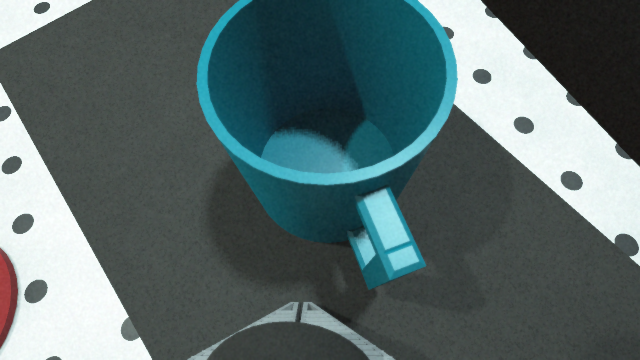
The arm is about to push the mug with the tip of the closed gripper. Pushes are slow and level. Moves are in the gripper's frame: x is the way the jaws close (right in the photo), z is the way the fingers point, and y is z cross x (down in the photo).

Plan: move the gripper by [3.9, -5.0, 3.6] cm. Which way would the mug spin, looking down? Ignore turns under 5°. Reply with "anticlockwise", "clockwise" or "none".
anticlockwise
